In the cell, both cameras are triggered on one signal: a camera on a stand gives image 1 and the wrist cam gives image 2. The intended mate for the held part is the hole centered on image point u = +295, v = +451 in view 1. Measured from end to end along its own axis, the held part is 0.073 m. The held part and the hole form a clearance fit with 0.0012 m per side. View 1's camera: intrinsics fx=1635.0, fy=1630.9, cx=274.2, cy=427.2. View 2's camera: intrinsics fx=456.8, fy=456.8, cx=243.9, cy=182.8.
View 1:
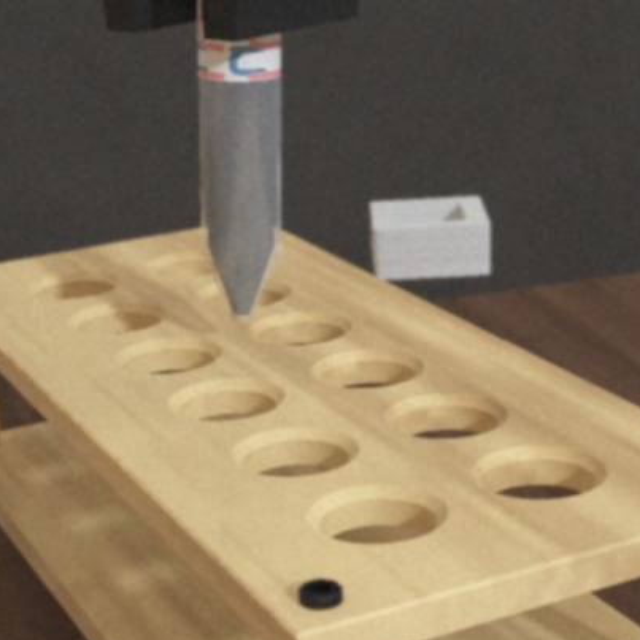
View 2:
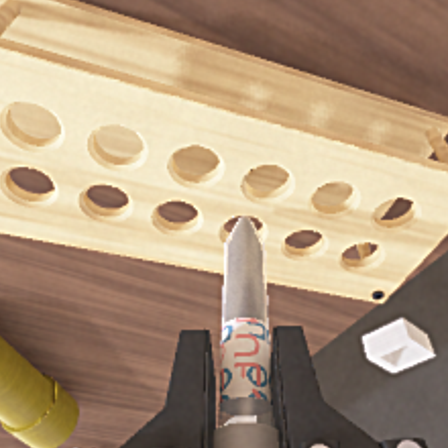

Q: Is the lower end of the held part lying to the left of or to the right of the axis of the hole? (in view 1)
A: Left
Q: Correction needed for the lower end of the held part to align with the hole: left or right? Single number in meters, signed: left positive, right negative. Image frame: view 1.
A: -0.0061
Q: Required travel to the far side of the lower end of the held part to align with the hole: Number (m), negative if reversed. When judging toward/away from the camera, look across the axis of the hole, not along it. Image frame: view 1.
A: -0.0413
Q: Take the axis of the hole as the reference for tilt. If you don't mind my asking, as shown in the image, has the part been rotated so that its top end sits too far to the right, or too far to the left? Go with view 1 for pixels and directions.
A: Its top end sits 3° too far to the right.
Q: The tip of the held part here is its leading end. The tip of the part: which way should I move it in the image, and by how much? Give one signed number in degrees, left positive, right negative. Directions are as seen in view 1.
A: -3°
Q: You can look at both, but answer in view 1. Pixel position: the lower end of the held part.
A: [241, 318]
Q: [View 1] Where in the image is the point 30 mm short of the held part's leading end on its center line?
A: [239, 118]
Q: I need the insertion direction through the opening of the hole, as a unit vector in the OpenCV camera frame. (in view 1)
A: [0.06, 0.93, 0.37]
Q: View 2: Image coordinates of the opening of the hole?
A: [117, 148]
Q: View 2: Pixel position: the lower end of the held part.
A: [244, 218]
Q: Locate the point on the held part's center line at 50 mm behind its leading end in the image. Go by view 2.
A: [245, 387]
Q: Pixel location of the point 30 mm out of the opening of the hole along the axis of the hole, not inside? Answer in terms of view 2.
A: [95, 230]
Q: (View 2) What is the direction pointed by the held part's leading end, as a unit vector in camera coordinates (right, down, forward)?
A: [0.00, -0.70, 0.71]
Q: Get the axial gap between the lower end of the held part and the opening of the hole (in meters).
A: 0.0048 m
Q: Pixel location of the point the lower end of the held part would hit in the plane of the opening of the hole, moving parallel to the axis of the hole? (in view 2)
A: [244, 207]
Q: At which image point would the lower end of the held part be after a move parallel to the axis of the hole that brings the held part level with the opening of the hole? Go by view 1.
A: [243, 348]
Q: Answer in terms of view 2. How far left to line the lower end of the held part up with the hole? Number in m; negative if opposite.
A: 0.0377
